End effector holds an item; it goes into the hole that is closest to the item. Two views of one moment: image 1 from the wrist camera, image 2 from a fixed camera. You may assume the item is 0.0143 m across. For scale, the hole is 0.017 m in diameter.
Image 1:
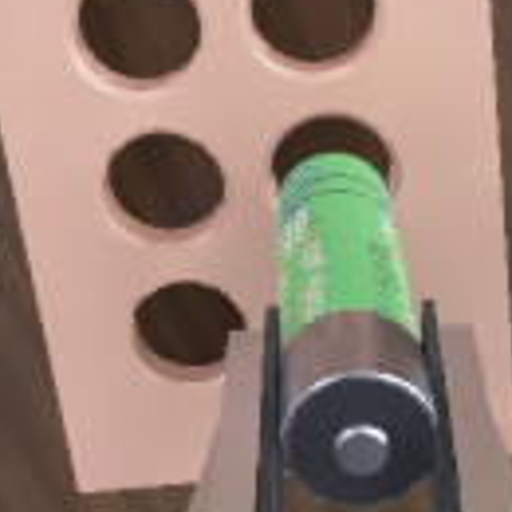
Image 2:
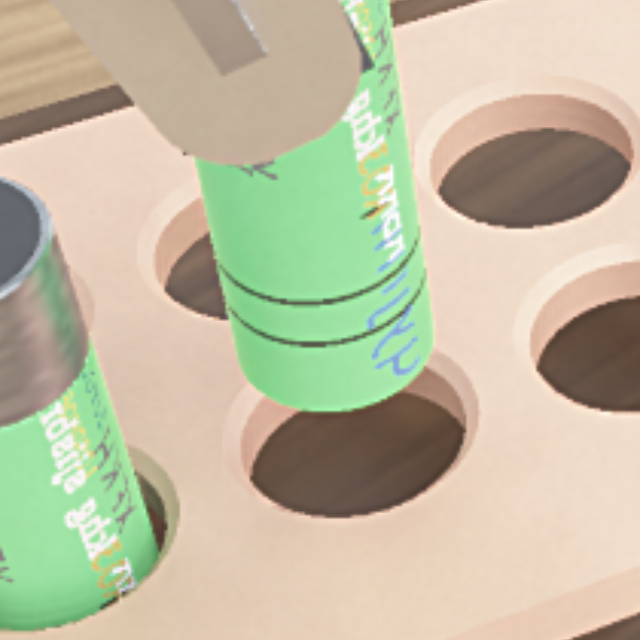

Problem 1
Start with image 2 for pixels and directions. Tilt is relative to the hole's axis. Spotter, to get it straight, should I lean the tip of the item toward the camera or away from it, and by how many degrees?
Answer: Toward the camera, 2.1°
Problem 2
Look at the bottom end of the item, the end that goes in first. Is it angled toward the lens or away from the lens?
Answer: away
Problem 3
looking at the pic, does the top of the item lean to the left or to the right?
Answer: right
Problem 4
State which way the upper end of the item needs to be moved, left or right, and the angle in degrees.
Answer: Left, 2.1 degrees
